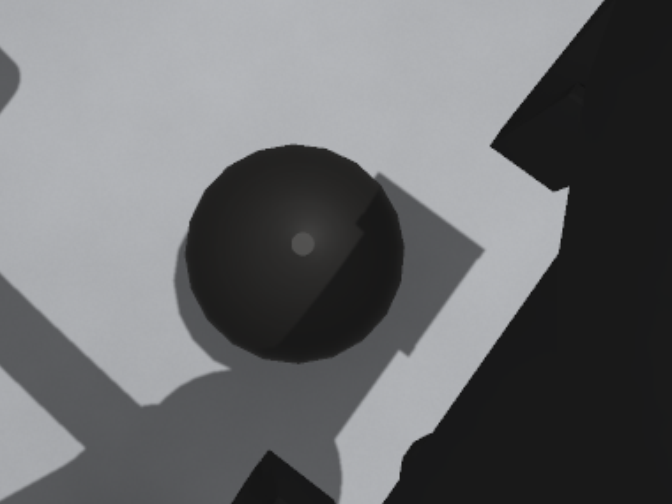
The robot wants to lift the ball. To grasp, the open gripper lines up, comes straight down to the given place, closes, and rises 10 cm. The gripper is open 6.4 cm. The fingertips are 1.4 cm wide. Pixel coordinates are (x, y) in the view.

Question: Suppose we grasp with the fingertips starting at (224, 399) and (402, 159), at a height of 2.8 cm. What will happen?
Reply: It's held firmly, and lifts cleanly.
